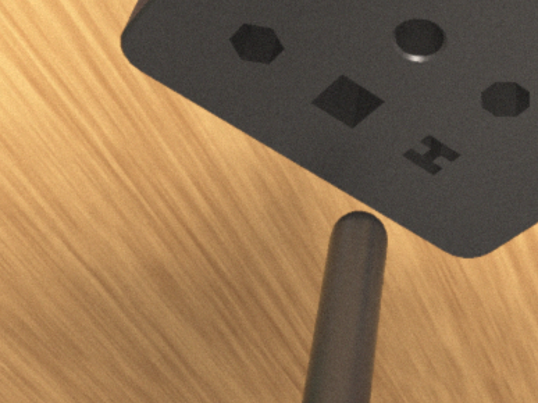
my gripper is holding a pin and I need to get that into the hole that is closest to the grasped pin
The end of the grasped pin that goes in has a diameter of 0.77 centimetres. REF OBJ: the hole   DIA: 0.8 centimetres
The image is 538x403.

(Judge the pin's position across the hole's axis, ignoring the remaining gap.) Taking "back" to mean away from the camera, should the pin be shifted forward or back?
forward
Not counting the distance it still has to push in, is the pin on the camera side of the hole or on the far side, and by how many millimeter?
On the far side, 1.1 mm.
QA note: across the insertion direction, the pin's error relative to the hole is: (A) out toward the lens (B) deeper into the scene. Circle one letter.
B
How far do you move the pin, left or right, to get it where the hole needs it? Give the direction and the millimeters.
5.2 mm right
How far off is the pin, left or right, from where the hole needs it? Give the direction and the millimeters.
5.2 mm left
